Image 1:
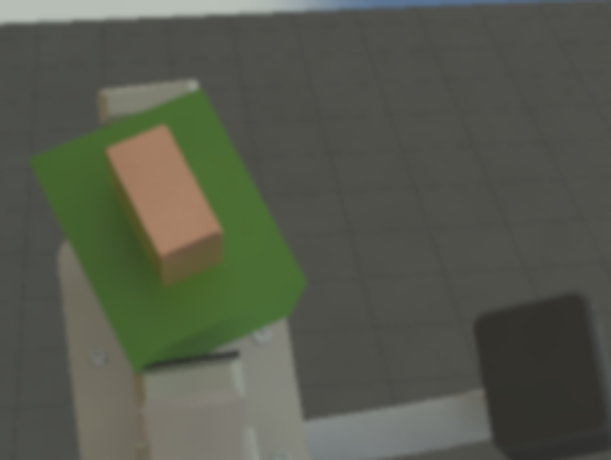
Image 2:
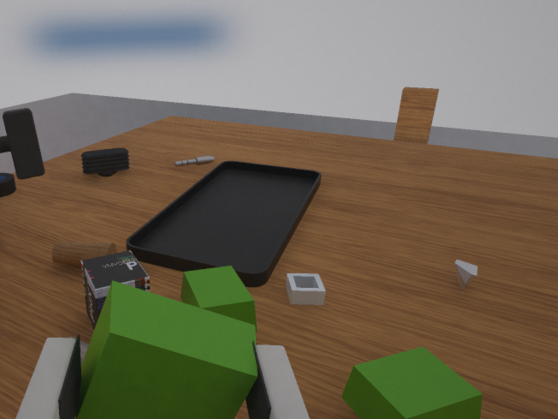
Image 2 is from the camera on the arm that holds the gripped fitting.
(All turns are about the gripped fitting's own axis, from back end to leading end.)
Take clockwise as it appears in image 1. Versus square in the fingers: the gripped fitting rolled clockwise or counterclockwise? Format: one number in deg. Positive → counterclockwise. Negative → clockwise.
18
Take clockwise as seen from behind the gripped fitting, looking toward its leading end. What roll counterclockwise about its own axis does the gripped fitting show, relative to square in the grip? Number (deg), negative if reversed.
-18
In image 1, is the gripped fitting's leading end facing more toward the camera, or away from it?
toward
